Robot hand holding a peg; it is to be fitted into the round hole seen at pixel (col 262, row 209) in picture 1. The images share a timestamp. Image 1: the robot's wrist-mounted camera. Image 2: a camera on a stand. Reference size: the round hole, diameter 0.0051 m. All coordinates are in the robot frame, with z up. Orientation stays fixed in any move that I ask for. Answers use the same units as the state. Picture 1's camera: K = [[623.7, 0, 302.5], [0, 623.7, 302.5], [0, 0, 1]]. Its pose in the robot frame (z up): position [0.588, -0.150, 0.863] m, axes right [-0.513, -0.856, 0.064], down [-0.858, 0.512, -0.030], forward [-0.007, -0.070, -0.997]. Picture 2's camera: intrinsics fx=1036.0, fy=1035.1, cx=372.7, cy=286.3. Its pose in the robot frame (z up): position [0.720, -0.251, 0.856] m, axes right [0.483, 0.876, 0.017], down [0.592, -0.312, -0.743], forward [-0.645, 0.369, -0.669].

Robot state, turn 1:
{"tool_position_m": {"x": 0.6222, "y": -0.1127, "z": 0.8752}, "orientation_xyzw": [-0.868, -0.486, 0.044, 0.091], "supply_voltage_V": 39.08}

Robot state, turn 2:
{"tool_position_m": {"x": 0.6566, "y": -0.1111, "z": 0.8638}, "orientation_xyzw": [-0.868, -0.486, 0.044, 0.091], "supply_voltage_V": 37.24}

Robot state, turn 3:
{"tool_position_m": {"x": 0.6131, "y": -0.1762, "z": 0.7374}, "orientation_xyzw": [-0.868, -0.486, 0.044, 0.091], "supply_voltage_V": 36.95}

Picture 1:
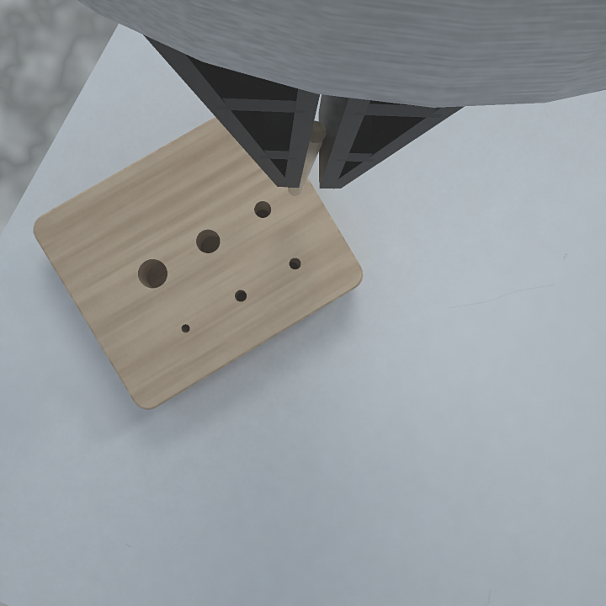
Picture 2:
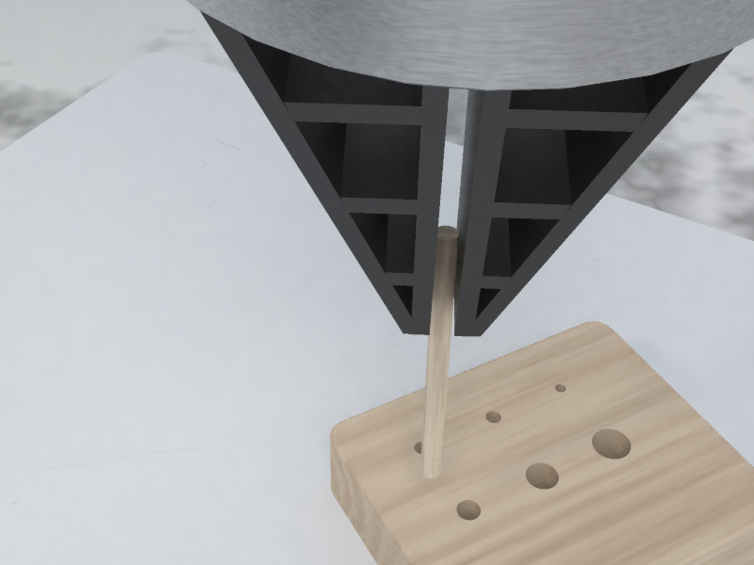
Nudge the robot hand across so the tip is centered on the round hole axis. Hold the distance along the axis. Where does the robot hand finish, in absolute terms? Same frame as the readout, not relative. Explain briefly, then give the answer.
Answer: Now at {"x": 0.6131, "y": -0.1762, "z": 0.7374}
Move by {"x": 0.0021, "y": 0.0091, "z": 0.0000}
x: 0.6131 + 0.0021 = 0.6152
y: -0.1762 + 0.0091 = -0.1671
z: 0.7374 + 0.0000 = 0.7374
Answer: {"x": 0.6152, "y": -0.1671, "z": 0.7374}

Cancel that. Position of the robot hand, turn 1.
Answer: {"x": 0.6222, "y": -0.1127, "z": 0.8752}

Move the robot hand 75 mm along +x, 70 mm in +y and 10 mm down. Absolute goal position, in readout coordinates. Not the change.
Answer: {"x": 0.6881, "y": -0.1062, "z": 0.7274}
